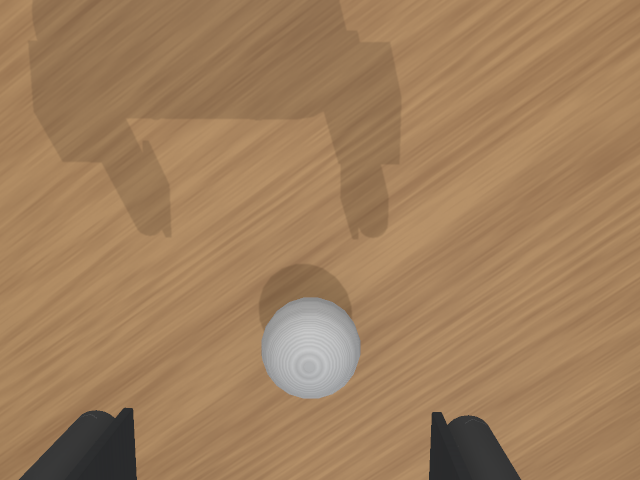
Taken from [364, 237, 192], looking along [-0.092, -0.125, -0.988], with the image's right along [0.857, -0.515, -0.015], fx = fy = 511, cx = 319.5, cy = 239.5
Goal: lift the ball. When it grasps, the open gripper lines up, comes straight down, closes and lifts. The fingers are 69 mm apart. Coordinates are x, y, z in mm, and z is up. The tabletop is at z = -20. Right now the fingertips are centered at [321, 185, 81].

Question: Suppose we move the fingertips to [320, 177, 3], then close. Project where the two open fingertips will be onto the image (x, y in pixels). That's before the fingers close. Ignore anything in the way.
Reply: [220, 353] and [398, 355]

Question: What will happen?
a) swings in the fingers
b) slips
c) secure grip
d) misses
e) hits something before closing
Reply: c
